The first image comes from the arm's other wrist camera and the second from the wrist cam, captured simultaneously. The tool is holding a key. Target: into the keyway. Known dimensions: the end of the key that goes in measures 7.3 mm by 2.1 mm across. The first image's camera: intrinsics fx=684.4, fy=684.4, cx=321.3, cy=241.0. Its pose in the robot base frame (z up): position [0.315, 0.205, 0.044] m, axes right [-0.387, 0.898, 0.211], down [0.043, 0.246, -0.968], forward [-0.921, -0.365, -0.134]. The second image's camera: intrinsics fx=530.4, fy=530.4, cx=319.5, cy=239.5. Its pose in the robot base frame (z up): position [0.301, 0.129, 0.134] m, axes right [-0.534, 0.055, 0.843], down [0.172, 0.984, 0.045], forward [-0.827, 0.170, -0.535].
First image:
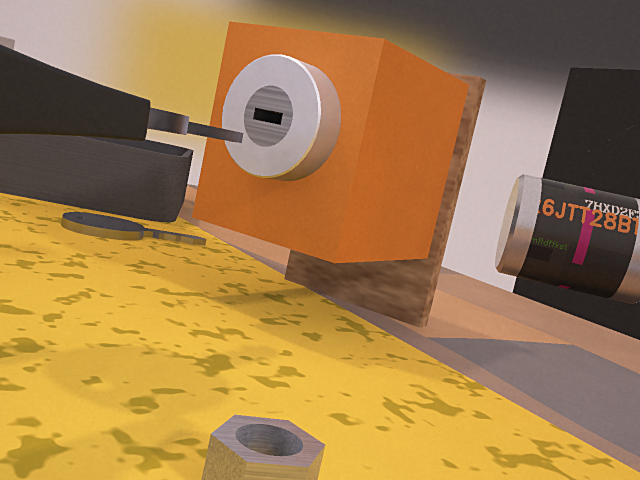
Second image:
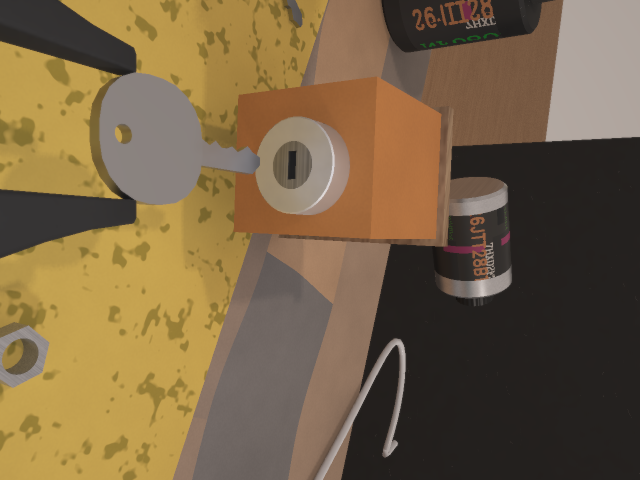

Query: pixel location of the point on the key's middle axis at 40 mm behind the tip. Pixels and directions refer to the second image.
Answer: [133, 137]

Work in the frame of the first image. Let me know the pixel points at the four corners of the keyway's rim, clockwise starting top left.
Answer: [255, 107], [283, 113], [280, 124], [252, 119]

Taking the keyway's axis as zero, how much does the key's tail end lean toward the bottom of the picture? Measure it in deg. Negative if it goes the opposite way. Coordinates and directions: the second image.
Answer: 0

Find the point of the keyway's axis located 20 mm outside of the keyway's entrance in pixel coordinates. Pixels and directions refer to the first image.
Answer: [205, 100]

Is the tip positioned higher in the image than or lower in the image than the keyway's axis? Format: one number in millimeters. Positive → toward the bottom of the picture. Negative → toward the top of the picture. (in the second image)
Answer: 1.0

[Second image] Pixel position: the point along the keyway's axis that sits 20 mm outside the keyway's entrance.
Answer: [244, 155]

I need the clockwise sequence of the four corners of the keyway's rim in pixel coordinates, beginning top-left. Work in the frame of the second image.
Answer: [288, 151], [296, 150], [295, 179], [287, 179]

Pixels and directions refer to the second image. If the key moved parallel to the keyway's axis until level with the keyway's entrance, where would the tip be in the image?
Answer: [275, 165]

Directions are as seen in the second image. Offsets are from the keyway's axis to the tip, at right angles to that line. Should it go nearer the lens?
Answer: Yes

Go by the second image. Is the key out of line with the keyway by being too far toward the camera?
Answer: No

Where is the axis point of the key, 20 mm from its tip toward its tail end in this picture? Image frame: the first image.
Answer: [169, 123]

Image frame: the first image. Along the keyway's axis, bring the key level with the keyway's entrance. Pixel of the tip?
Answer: [262, 142]

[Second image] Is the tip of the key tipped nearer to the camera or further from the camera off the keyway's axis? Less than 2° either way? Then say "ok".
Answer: ok

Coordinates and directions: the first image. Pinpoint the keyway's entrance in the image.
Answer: [267, 116]

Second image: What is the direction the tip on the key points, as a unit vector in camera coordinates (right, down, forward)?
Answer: [0.54, 0.00, 0.84]

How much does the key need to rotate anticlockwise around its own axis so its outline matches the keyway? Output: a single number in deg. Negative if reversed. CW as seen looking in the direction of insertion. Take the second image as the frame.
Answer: -3

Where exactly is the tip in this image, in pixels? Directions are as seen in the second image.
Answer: [256, 161]

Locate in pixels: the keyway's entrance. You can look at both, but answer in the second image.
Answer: [292, 165]

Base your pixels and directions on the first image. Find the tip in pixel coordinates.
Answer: [238, 137]
